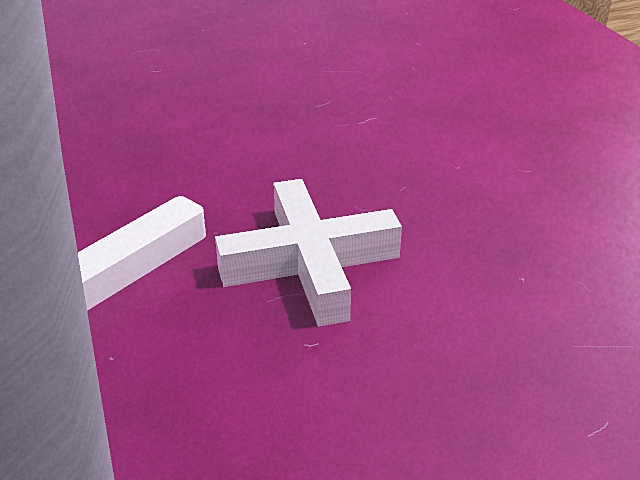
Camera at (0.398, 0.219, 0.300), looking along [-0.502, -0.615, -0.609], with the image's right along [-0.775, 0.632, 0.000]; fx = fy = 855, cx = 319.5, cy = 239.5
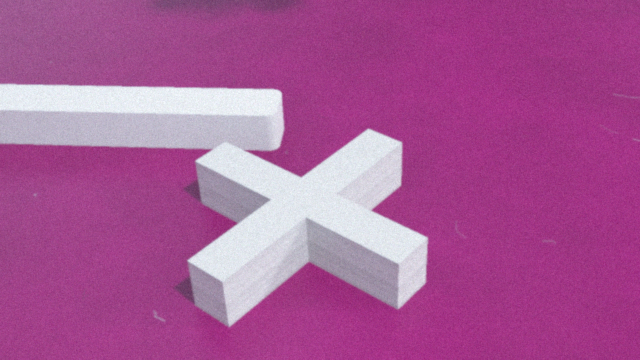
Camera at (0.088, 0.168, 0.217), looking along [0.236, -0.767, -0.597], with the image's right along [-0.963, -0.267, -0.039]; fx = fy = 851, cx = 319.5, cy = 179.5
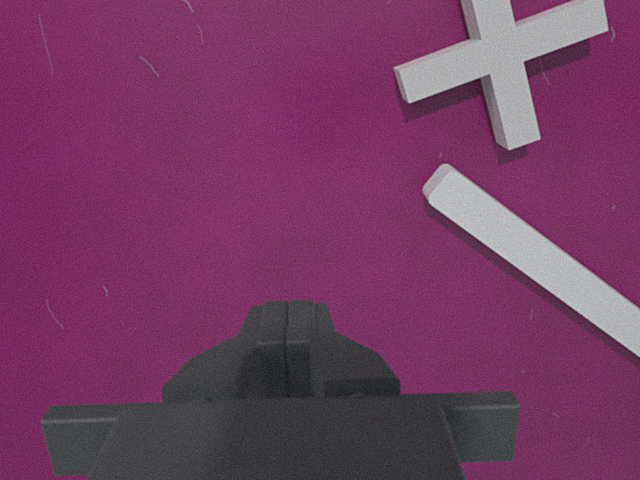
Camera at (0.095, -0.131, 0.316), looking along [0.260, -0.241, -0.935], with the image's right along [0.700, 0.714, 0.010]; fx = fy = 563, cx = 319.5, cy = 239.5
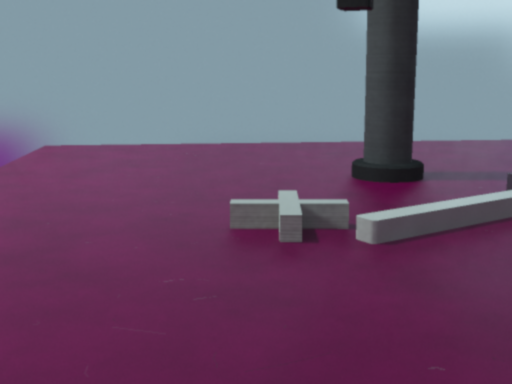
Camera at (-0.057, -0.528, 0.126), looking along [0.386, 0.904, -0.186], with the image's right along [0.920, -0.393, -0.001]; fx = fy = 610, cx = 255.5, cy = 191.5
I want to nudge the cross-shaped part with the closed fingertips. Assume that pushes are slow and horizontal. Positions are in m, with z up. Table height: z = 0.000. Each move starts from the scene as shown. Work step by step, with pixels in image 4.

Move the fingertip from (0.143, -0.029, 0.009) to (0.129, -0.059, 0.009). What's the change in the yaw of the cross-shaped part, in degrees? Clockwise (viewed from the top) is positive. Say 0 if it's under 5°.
Center of mass: (288, 213)
Path: (242, 209) to (240, 217)
Looking along the push, its line passes 0.041 m right of the center of mass.
Pushing on the right turns it counterclockwise.
Answer: -28

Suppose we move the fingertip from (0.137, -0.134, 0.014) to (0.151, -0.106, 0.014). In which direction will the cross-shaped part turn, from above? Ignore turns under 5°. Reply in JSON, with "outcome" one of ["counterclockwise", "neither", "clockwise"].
Center of mass: (288, 213)
Path: (287, 229) to (287, 220)
Looking along the push, its line passes 0.001 m left of the center of mass.
That leaves almost no lever to turn it.
Answer: {"outcome": "neither"}

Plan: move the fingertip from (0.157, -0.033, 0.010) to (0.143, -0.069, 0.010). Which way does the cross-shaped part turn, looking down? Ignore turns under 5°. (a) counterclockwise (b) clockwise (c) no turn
Center of mass: (288, 213)
Path: (258, 207) to (259, 216)
Looking along the push, its line passes 0.025 m right of the center of mass.
Pushing on the right turns it counterclockwise.
Answer: a
